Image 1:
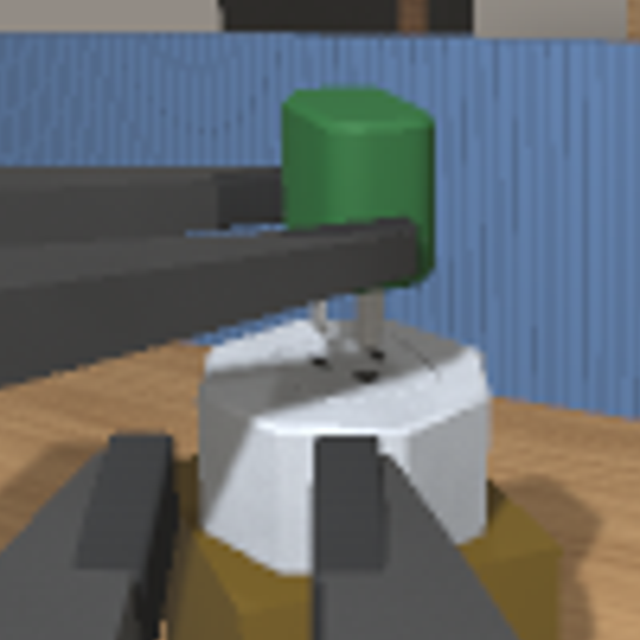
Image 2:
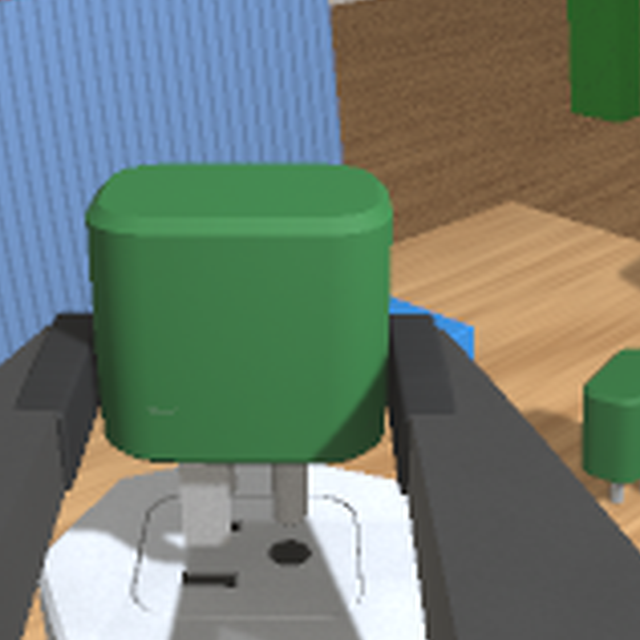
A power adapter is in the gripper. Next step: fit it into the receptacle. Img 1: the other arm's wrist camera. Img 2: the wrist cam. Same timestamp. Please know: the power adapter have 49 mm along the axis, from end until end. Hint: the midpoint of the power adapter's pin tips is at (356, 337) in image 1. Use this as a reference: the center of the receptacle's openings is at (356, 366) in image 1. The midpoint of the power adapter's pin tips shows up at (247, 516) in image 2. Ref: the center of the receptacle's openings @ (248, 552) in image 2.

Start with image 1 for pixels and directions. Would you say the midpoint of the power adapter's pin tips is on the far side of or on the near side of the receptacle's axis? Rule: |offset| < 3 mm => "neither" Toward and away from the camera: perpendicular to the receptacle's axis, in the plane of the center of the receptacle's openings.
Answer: neither
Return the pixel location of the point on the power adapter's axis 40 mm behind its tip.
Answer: (356, 148)
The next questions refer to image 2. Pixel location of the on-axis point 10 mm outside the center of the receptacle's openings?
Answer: (246, 497)
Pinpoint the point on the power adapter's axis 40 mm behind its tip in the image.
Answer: (241, 257)
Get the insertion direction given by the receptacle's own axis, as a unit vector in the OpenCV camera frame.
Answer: [0.00, 0.96, 0.28]
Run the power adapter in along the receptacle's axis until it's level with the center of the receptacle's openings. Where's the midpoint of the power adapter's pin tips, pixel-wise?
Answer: (249, 552)
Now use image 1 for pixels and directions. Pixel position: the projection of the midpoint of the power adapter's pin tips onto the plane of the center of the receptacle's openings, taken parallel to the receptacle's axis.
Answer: (356, 366)
